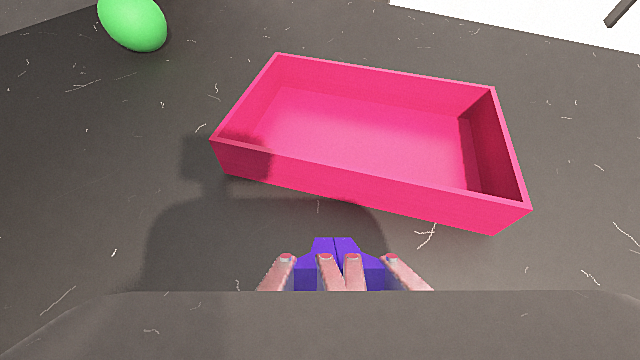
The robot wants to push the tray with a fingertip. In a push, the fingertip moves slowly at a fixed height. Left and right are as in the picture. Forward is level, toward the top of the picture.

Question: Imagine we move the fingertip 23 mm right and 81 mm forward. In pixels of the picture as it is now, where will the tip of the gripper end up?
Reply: (362, 141)

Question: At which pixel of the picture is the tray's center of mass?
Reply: (363, 134)

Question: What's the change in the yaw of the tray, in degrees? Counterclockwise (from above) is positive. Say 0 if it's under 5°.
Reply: 0
